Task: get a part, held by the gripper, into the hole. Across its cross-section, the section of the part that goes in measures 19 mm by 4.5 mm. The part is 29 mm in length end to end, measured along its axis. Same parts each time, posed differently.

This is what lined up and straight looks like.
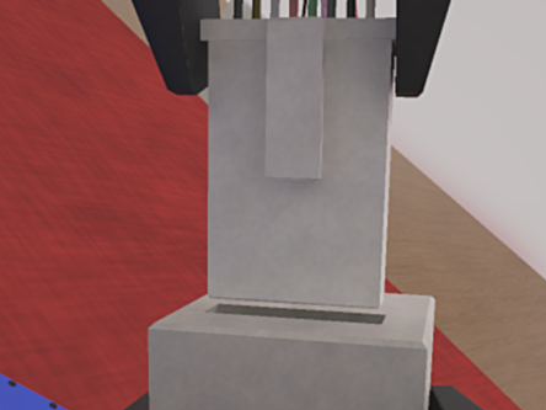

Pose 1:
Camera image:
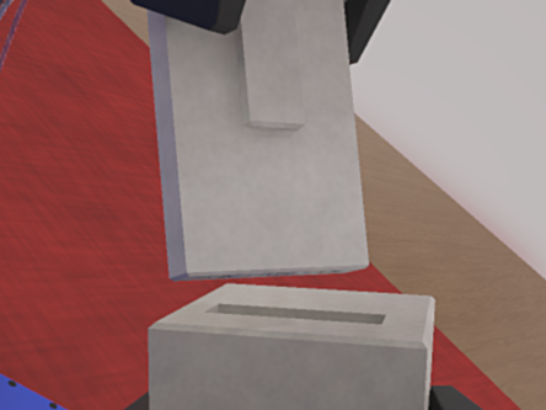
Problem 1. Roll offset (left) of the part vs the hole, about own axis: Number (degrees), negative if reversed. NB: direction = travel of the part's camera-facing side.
-41

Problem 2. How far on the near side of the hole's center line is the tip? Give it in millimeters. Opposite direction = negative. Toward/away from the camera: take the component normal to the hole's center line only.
11.4

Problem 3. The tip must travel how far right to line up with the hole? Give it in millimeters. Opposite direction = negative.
2.4
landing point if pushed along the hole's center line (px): [272, 337]
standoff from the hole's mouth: 6.1 mm

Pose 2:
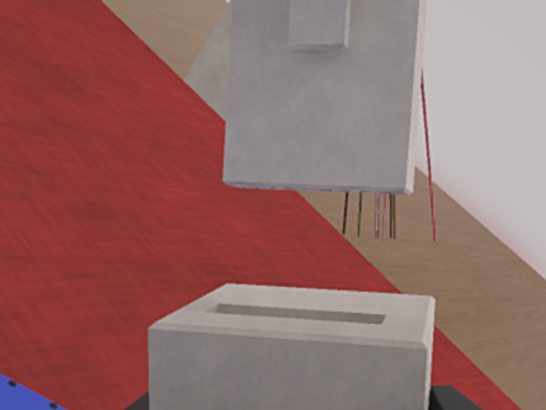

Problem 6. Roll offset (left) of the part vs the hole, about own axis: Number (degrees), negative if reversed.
6

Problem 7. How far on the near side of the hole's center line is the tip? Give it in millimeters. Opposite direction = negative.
4.2

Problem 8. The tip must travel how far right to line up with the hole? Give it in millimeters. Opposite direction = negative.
-1.9
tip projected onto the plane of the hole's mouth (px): [313, 322]
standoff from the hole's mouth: 13.9 mm

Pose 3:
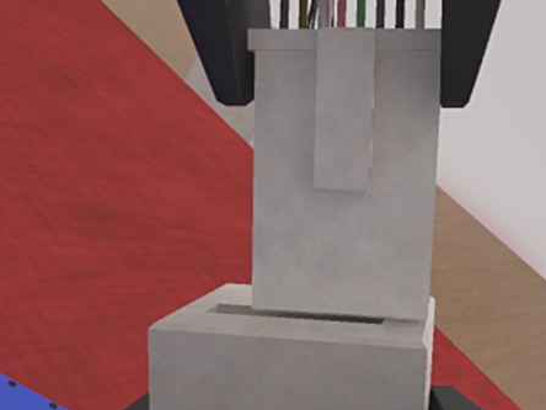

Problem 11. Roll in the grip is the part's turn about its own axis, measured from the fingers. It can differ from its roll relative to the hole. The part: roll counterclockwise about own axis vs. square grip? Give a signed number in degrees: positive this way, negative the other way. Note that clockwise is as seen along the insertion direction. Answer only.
7

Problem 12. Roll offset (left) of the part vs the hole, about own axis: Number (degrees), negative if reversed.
-2

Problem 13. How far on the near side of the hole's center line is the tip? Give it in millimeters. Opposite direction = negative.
0.8

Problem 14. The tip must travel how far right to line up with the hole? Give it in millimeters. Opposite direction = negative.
-5.0
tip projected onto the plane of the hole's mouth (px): [340, 316]
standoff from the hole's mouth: 0.5 mm

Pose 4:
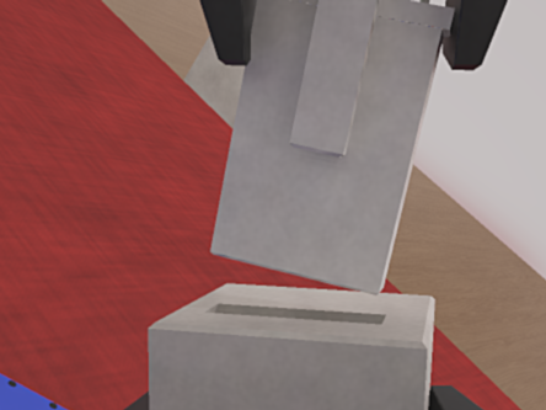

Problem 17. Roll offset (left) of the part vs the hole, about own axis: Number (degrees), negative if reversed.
1

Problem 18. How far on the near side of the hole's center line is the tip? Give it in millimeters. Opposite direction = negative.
-0.1

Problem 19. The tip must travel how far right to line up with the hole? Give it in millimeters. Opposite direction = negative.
0.0
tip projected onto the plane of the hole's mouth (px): [295, 313]
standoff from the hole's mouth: 4.7 mm

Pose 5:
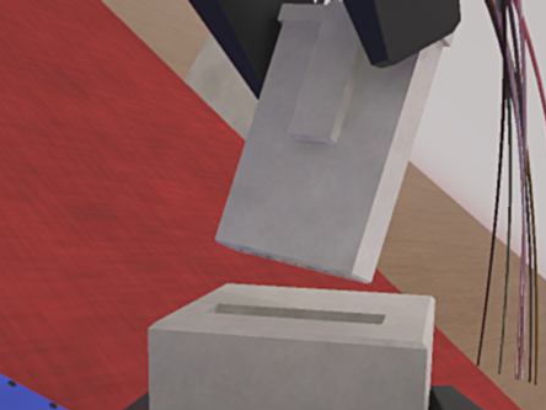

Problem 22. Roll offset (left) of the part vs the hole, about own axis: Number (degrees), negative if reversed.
23

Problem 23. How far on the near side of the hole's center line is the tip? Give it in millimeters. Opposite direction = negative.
-1.5

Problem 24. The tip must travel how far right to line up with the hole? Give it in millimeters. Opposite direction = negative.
0.9
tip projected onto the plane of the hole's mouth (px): [288, 310]
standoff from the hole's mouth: 5.5 mm

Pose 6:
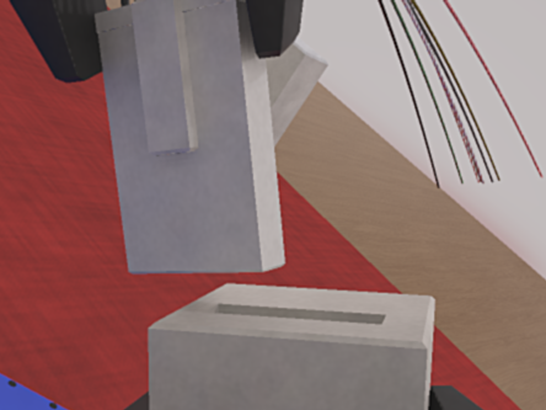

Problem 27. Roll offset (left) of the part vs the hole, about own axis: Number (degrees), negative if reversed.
19

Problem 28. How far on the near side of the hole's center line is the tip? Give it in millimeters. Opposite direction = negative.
-3.5

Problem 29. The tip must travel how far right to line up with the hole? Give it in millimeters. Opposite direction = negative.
10.3
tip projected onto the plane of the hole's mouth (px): [204, 306]
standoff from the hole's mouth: 4.2 mm

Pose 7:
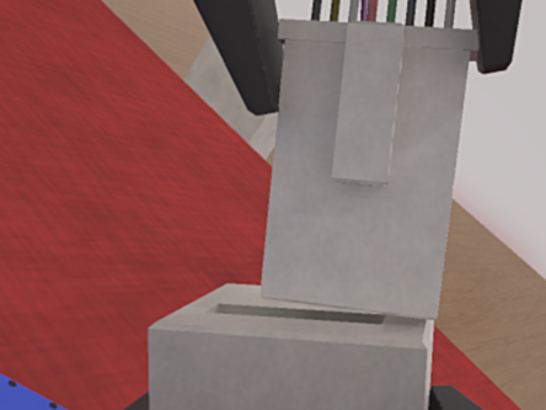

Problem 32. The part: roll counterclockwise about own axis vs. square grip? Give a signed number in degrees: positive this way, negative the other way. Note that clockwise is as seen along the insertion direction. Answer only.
0

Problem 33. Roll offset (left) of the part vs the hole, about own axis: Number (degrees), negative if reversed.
0

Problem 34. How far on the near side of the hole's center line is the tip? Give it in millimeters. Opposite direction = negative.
1.6

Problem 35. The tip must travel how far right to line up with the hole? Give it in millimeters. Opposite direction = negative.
-5.8
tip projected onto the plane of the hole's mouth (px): [348, 318]
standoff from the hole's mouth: 1.2 mm
